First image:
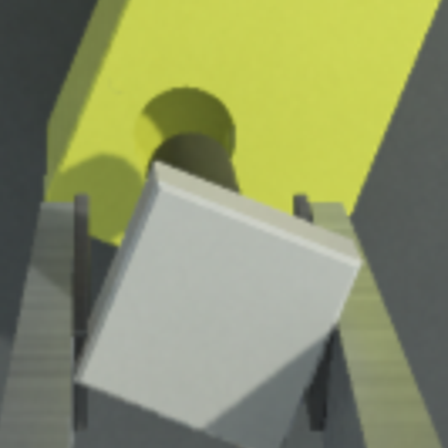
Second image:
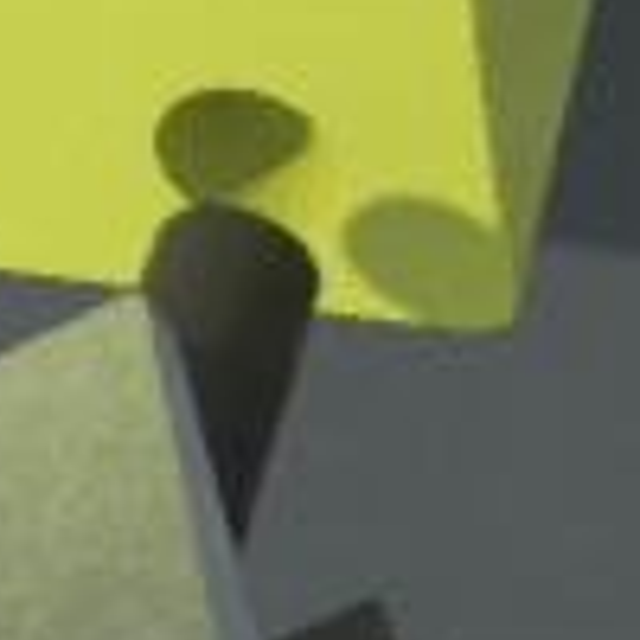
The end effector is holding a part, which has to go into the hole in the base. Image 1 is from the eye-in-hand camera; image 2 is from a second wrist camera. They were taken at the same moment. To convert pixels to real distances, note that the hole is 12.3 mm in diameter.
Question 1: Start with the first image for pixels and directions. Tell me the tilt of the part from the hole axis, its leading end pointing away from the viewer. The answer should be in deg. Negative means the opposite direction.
0.4
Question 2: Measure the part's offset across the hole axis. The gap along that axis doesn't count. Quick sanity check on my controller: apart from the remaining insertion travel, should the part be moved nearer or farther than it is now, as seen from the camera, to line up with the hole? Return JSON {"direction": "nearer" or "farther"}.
{"direction": "nearer"}
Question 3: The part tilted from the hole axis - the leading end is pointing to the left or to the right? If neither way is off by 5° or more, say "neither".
neither
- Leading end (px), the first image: (190, 176)
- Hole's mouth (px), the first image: (184, 137)
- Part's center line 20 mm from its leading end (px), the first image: (203, 245)
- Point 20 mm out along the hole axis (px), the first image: (200, 198)
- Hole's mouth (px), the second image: (250, 163)
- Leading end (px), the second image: (237, 264)
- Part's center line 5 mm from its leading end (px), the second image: (214, 331)
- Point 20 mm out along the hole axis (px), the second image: (157, 421)
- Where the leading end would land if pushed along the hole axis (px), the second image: (274, 159)
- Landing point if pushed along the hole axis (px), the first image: (184, 151)
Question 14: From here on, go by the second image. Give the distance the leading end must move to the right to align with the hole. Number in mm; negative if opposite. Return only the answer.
-1
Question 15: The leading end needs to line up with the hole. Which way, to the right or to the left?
Left
